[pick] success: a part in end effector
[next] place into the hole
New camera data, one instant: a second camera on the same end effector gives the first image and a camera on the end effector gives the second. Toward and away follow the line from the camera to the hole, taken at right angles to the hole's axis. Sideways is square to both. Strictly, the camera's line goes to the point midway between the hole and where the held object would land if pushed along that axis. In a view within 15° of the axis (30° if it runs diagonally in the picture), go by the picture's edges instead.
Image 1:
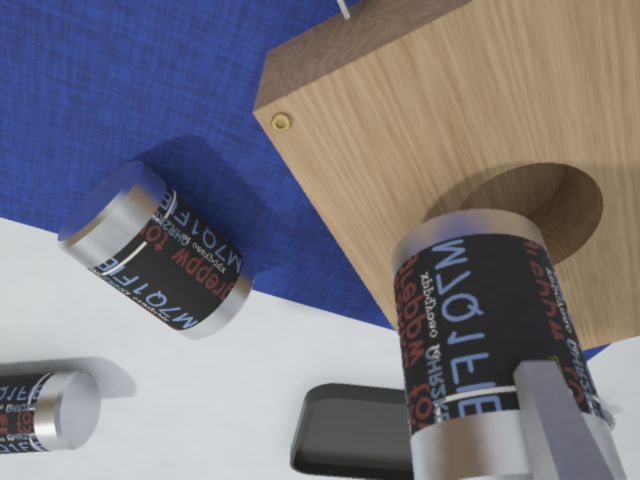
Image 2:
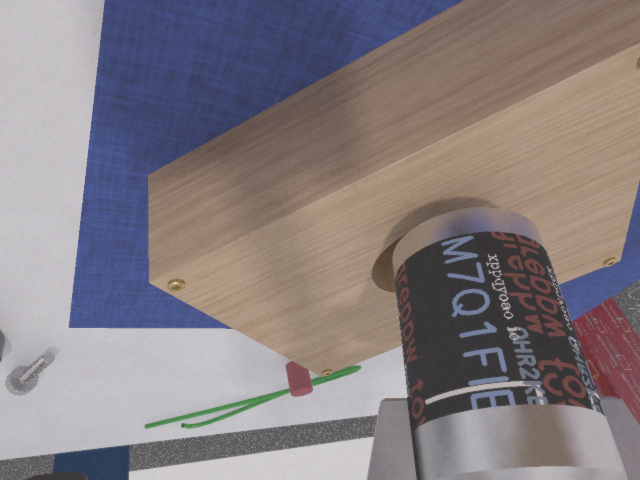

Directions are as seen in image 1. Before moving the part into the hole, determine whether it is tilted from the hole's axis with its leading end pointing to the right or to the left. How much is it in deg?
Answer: 6 deg right
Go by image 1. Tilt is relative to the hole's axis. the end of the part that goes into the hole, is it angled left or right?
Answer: right
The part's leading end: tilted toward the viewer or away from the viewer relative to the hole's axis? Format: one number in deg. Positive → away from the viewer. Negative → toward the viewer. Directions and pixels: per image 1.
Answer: -11
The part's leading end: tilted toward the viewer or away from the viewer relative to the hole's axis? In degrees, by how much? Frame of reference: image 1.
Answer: 11 deg toward
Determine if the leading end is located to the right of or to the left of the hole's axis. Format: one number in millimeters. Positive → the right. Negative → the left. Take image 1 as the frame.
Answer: -19
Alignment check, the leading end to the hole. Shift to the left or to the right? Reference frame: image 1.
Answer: right
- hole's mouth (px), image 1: [524, 225]
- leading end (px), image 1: [463, 250]
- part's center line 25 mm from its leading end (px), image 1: [480, 327]
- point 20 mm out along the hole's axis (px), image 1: [547, 270]
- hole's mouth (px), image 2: [433, 258]
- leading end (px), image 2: [463, 248]
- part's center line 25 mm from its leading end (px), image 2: [480, 324]
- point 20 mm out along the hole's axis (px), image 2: [455, 308]
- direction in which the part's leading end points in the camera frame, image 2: [0.00, -0.81, 0.59]
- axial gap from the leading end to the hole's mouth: 11 mm
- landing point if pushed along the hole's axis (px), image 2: [448, 220]
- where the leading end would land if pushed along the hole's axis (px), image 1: [455, 226]
